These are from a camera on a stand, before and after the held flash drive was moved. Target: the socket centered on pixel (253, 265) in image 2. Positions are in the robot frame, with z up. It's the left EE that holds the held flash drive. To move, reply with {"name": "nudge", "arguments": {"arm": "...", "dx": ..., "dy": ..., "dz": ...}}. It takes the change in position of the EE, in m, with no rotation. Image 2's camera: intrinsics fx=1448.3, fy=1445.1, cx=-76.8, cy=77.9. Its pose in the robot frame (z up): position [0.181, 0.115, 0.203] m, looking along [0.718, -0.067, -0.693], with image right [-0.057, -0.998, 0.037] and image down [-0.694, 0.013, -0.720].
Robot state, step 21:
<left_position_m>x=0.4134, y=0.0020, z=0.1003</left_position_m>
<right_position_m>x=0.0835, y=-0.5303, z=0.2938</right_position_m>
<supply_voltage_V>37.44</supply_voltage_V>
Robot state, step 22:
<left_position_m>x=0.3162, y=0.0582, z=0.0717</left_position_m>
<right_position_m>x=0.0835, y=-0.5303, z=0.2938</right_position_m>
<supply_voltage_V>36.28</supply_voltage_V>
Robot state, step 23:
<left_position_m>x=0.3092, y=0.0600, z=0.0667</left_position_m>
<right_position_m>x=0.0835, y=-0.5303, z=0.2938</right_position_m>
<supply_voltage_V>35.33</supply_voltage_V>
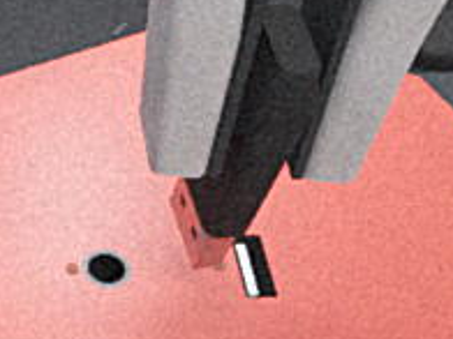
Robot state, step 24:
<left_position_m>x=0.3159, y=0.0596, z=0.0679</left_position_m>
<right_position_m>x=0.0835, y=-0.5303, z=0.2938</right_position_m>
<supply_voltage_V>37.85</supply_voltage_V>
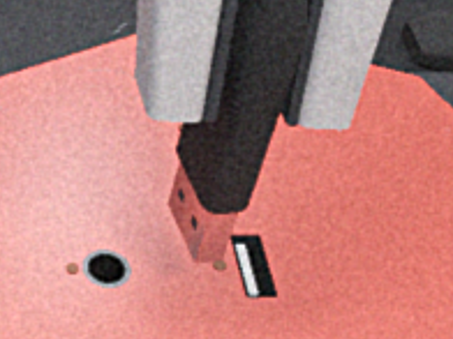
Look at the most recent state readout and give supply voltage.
37.85 V
